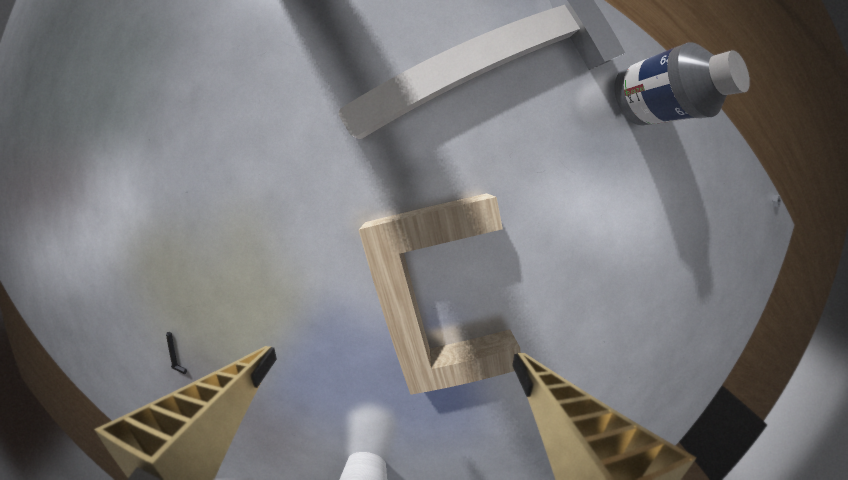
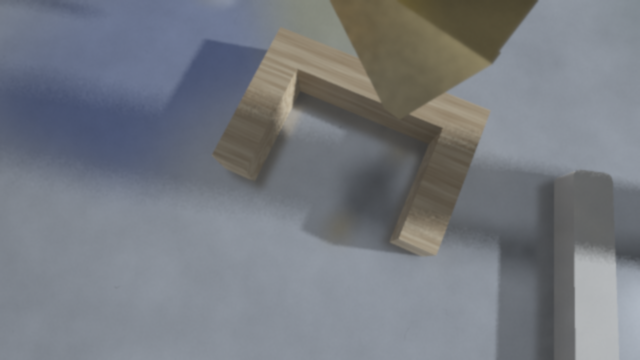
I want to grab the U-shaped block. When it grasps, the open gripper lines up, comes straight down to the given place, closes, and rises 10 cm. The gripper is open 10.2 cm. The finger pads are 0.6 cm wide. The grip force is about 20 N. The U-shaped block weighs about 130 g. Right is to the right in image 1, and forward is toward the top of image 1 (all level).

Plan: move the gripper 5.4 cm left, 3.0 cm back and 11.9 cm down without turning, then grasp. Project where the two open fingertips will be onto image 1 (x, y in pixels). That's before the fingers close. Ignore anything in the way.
(281, 302) and (400, 308)

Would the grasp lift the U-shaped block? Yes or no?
No

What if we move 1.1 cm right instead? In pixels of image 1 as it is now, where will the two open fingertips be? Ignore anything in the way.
(298, 355) and (536, 357)

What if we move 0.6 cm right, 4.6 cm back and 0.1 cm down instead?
(307, 427) and (510, 430)

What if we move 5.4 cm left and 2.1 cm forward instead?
(175, 301) and (382, 319)

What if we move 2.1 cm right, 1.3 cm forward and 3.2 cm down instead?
(334, 300) and (536, 300)
